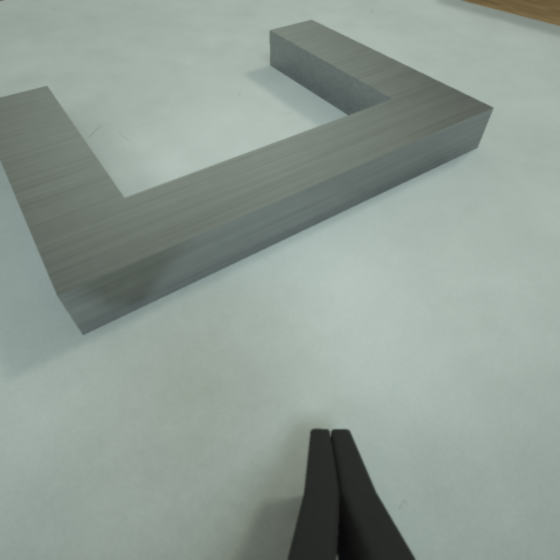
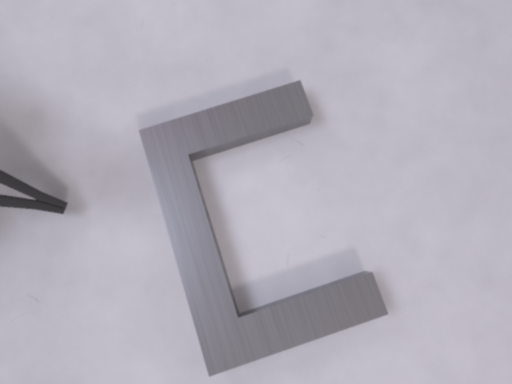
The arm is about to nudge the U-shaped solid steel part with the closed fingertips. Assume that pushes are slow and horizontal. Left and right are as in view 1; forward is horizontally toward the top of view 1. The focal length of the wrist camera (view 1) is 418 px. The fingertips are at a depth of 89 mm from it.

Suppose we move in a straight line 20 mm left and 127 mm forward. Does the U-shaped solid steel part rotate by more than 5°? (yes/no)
no

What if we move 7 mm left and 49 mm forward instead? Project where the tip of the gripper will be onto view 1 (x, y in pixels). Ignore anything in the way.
(291, 285)

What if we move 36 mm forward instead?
(318, 322)

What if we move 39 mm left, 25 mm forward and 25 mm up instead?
(143, 296)
